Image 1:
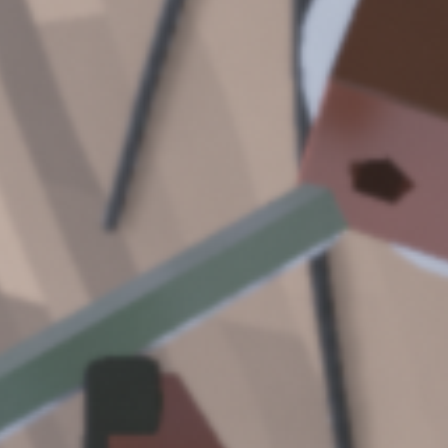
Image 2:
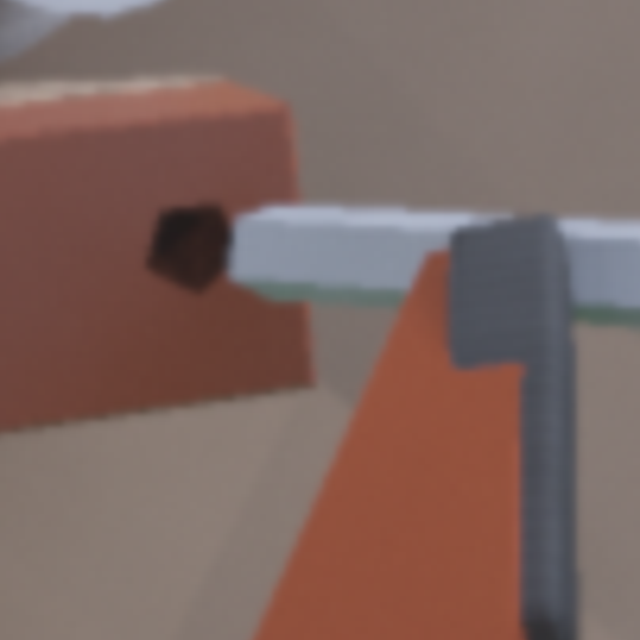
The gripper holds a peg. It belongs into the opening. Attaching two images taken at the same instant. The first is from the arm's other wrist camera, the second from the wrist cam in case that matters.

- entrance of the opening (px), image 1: x=380, y=180
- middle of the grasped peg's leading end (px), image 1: x=324, y=211
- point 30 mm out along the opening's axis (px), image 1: x=305, y=397
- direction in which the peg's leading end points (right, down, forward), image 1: [0.80, -0.47, 0.37]
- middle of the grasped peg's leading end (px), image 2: x=263, y=251
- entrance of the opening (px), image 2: x=193, y=246
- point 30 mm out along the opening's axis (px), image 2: x=245, y=293
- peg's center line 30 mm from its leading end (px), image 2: x=545, y=269
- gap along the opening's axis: 6.8 mm
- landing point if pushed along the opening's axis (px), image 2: x=251, y=241
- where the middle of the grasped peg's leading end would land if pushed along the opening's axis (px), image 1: x=340, y=166

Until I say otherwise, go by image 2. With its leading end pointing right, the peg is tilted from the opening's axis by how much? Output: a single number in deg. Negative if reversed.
-34

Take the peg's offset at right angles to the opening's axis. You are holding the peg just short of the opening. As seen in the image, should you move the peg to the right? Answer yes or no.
No

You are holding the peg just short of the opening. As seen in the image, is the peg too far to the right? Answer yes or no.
Yes

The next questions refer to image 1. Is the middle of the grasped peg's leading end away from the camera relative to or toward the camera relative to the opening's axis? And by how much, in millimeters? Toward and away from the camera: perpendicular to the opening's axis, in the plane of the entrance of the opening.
toward, 0.2 mm
